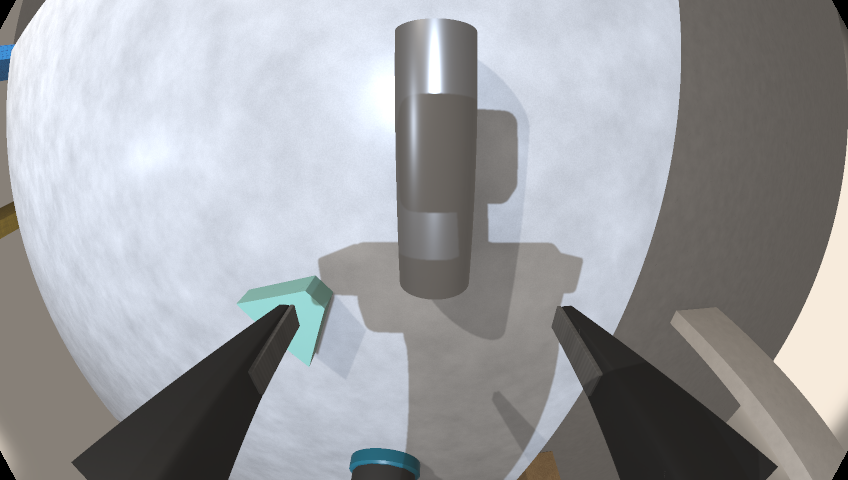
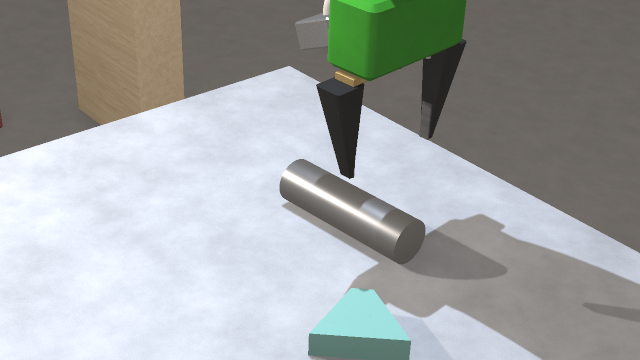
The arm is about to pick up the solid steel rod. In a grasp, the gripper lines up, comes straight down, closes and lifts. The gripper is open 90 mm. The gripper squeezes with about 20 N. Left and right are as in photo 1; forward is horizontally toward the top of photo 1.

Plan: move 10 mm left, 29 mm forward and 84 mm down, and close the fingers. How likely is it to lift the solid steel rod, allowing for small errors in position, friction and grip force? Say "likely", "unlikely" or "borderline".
borderline

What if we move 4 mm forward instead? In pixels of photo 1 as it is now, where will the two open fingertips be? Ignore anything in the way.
[296, 306] and [557, 307]

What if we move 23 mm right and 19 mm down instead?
[369, 290] and [585, 286]
